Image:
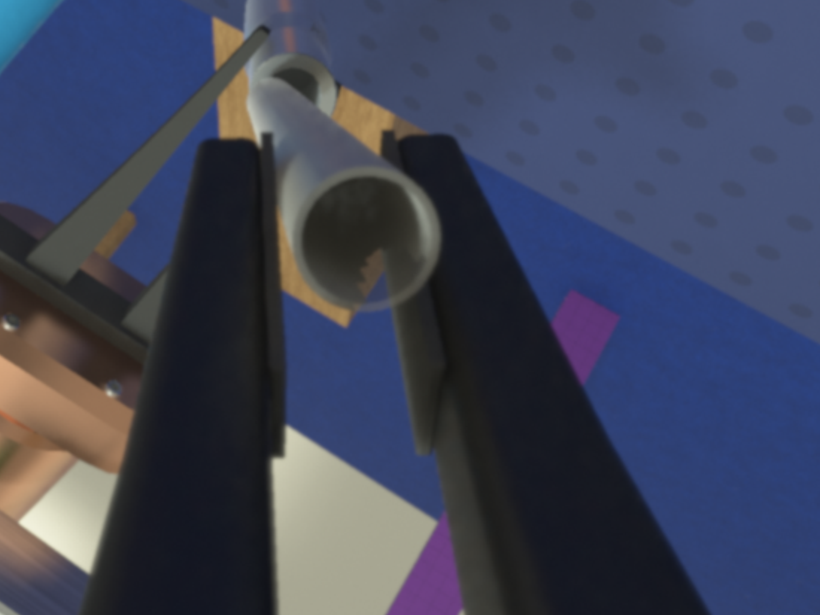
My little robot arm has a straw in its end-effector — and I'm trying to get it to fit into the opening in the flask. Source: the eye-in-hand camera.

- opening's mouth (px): (292, 96)
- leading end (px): (271, 102)
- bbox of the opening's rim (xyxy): [264, 67, 321, 124]
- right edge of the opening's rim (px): (321, 96)
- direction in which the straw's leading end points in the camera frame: [-0.03, -0.19, 0.98]
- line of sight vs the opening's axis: 13°
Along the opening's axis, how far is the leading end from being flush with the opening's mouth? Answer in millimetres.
Hard to tell when looking along the axis: roughly 0 to 10 mm. A side view would help.
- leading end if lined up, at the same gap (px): (293, 102)
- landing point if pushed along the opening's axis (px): (271, 96)
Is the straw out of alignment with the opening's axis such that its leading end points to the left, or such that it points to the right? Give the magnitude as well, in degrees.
left, 2°
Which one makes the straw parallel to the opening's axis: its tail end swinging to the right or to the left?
left
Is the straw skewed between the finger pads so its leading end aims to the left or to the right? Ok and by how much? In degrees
left, 1°
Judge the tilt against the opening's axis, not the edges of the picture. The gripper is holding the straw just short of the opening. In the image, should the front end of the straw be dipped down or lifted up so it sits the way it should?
up
